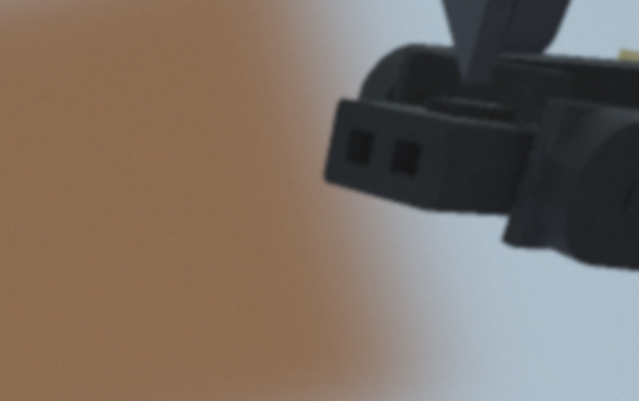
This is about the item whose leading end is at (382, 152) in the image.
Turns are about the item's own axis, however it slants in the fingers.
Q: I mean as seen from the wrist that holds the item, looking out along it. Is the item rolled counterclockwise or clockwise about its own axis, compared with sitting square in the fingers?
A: clockwise
